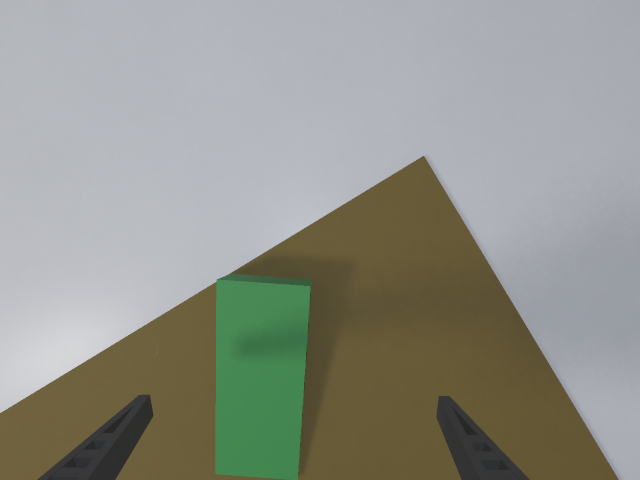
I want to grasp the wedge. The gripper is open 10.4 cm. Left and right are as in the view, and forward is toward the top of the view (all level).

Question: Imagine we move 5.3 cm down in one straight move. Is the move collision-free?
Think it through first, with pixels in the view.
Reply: Path of the gripper's tip: (294, 406) to (302, 352)
Height above the table: 4.4 cm to -0.9 cm
After 4.4 cm, a finger hits the table at (193, 367).
Answer: No

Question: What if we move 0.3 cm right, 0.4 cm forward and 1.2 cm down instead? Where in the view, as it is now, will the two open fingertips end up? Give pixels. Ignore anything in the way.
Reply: (173, 378) and (433, 379)

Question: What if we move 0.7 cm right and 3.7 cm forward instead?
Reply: (170, 304) and (458, 305)

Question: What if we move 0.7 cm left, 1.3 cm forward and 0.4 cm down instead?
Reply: (138, 364) and (414, 365)

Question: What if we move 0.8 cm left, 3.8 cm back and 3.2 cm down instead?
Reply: (172, 448) and (395, 449)
